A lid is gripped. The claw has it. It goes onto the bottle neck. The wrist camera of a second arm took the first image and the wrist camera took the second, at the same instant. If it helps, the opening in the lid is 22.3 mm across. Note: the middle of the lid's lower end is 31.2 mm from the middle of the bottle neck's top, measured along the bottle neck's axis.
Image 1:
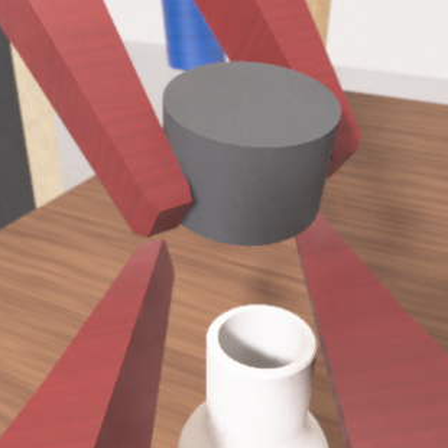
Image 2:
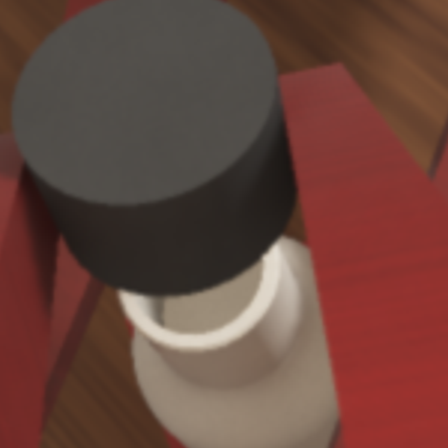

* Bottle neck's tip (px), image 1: (262, 337)
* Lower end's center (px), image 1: (241, 194)
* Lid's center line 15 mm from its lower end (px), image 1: (250, 116)
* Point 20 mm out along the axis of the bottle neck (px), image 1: (268, 251)
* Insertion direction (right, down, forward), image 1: [-0.02, 0.87, 0.49]
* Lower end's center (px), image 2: (176, 191)
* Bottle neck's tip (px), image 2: (195, 268)
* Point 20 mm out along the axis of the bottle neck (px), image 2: (158, 212)
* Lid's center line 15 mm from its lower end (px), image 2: (147, 108)
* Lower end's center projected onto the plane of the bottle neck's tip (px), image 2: (233, 282)
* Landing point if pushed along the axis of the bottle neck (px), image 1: (234, 336)
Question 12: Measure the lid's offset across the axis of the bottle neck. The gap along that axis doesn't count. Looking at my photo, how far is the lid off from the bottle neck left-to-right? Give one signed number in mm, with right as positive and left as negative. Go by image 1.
-5.4 mm
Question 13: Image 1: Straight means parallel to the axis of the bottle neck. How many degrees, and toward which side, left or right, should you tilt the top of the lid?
3 degrees, left
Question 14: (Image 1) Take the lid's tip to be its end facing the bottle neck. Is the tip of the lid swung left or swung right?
It's swung left.
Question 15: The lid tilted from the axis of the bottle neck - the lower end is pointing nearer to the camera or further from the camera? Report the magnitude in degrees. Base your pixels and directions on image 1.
Further, 11°
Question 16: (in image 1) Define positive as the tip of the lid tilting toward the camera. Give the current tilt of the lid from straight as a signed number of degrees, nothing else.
-11
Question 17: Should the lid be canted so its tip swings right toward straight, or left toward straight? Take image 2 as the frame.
Right
